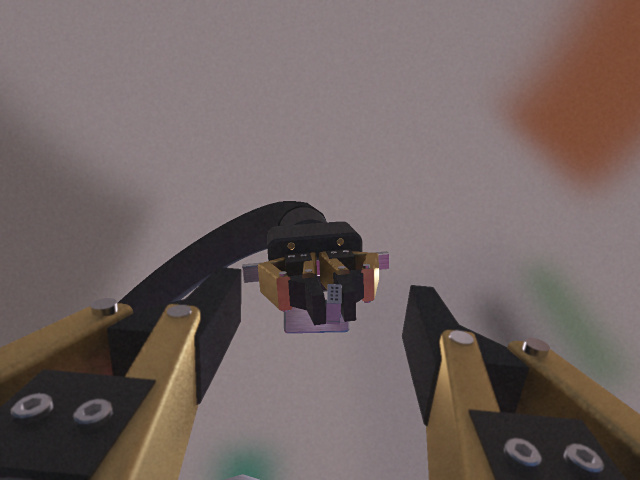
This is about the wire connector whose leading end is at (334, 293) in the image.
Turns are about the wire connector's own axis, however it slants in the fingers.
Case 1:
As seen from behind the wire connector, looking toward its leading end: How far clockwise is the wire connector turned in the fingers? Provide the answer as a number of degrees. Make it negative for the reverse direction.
-12
